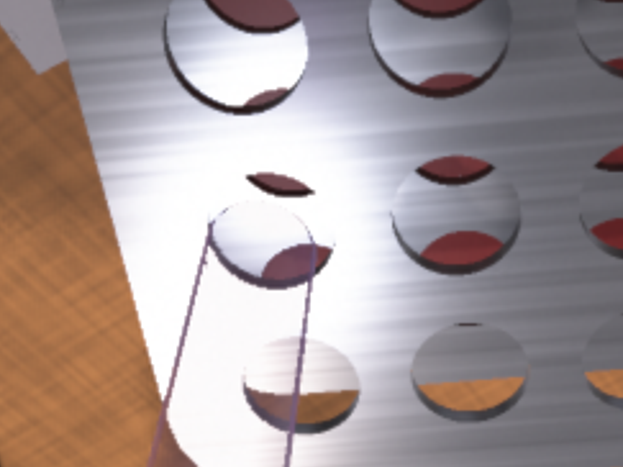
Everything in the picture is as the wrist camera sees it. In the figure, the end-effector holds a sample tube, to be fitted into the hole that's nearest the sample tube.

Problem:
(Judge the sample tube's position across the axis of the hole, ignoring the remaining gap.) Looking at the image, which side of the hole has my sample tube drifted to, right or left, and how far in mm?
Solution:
Left, 1 mm
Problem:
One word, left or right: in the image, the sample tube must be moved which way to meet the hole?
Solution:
right
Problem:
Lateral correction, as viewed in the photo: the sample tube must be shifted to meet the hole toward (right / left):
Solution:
Right
